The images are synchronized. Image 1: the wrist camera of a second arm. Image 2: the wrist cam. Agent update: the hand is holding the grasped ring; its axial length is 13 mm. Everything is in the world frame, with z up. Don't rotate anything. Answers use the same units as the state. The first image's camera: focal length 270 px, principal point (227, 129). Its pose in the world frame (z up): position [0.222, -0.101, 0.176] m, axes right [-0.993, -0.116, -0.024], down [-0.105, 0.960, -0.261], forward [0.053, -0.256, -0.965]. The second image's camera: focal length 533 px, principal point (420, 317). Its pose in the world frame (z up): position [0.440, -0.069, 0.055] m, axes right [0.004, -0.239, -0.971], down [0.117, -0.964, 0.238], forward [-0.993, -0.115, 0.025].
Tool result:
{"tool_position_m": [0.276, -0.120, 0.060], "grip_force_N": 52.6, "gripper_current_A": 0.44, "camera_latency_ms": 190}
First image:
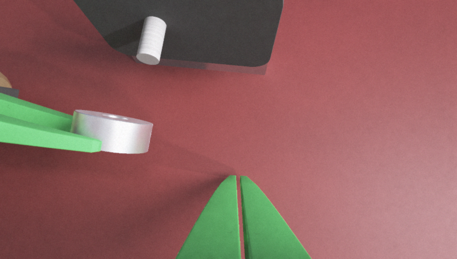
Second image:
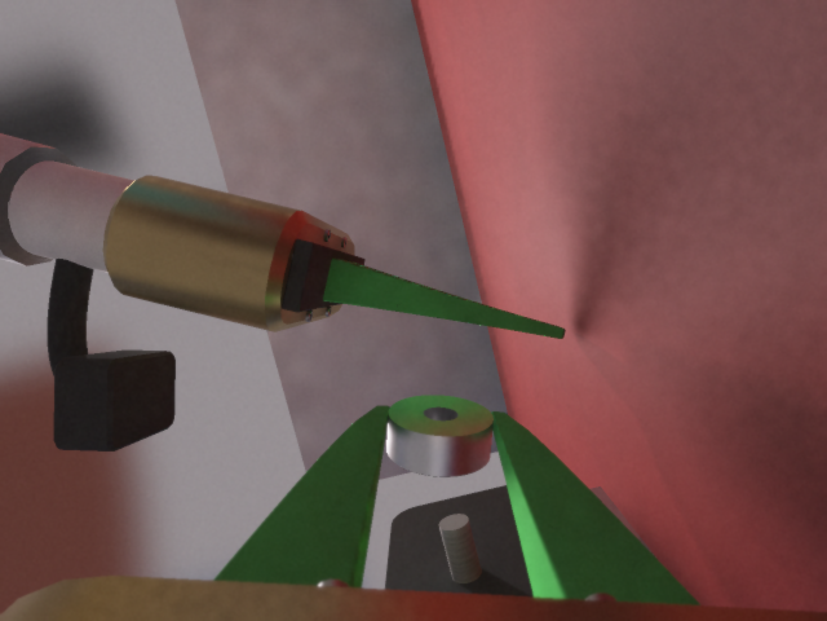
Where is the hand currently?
[0.276, -0.120, 0.060]

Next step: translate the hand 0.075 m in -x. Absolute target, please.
[0.201, -0.120, 0.060]

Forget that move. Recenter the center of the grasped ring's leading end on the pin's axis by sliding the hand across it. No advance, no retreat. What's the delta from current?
[-0.009, 0.000, 0.001]

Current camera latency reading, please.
190 ms
